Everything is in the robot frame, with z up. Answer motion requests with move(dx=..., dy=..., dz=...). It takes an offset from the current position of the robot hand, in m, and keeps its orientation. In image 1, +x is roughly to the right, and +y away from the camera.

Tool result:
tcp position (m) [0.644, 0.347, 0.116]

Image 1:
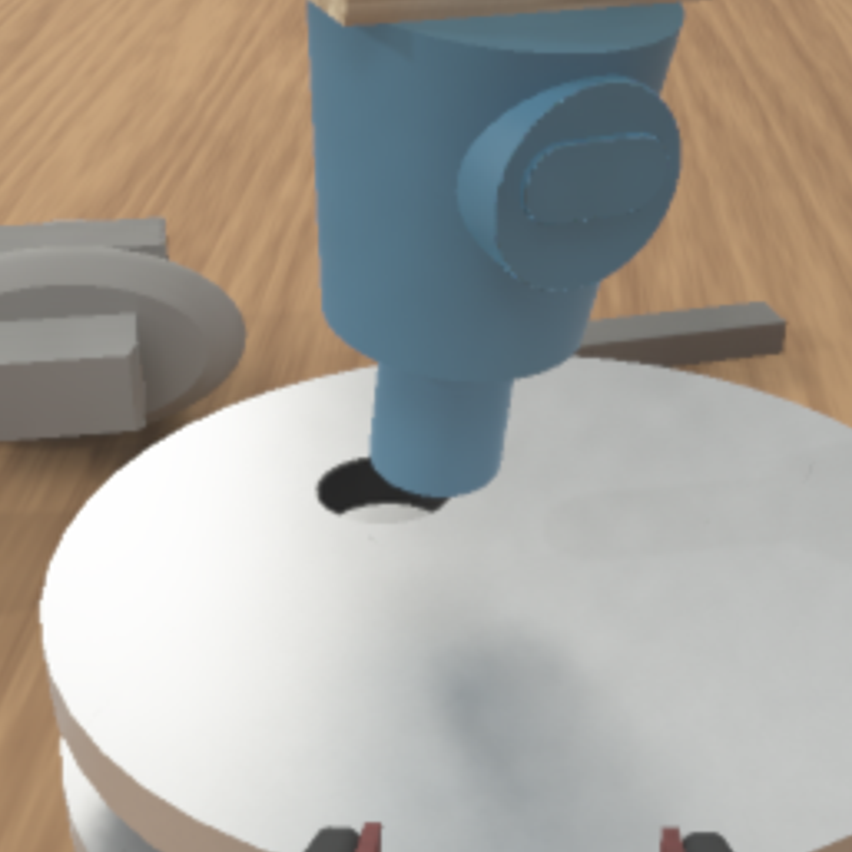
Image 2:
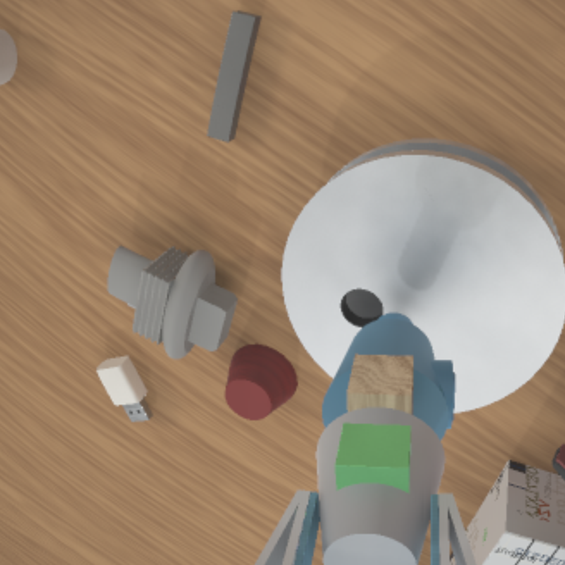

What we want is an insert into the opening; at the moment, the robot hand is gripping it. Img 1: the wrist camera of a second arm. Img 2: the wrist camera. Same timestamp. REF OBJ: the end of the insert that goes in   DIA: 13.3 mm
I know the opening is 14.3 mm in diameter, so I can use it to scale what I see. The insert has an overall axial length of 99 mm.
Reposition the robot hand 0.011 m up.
move(dx=0.000, dy=0.000, dz=0.011)
